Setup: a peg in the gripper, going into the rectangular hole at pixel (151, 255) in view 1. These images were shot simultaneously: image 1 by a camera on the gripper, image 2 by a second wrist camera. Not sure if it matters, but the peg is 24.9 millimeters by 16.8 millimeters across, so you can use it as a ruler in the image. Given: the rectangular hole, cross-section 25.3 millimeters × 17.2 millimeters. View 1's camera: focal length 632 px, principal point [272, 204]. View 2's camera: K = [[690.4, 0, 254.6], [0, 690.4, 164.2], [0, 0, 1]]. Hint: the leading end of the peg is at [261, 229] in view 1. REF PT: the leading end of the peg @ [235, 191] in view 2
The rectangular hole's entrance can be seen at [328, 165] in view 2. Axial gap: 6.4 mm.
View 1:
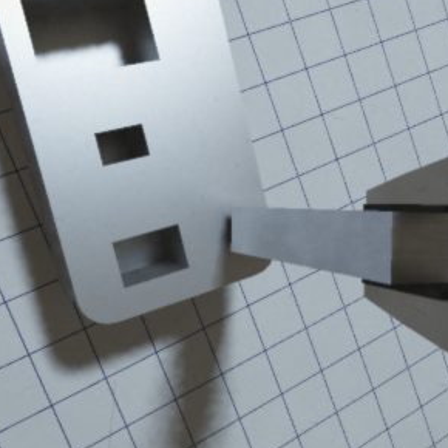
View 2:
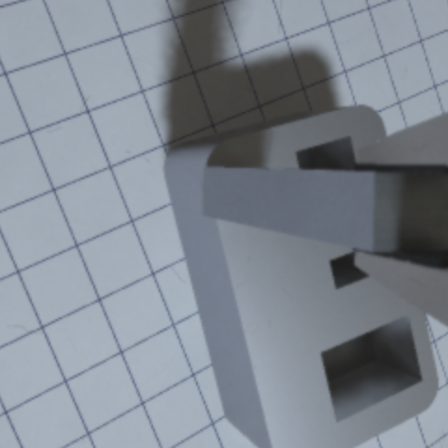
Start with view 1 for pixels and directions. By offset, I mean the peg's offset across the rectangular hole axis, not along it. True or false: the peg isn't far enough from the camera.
False
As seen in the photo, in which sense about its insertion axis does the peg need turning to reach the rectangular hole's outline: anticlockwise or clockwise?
anticlockwise
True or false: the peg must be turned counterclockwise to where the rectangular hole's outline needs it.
True
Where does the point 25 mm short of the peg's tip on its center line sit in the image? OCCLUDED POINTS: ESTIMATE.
[290, 232]
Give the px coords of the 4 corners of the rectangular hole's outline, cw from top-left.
[112, 242], [178, 223], [189, 267], [124, 288]
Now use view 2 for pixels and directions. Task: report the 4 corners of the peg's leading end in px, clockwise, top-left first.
[203, 166], [268, 168], [267, 215], [202, 215]
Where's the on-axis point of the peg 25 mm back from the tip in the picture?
[266, 194]
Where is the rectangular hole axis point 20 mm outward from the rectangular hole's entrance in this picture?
[357, 165]
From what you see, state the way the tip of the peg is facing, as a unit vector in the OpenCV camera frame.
[-0.42, -0.01, 0.91]
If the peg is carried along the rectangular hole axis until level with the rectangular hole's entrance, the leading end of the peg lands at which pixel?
[228, 190]
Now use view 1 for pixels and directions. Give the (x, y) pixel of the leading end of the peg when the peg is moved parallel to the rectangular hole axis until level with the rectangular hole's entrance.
[255, 228]
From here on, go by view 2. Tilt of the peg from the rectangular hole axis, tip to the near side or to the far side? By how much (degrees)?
0°
